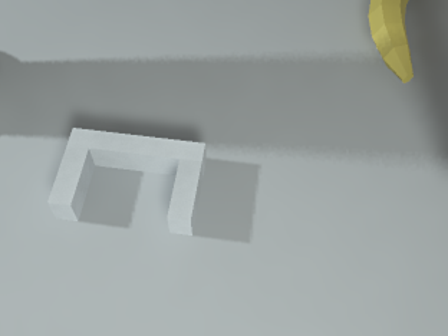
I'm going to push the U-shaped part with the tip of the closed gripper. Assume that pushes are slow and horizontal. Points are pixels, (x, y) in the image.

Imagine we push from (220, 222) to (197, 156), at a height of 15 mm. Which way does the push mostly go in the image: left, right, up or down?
up

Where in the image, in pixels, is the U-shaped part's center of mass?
(133, 171)

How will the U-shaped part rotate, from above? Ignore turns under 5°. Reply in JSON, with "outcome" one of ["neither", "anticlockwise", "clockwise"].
{"outcome": "anticlockwise"}
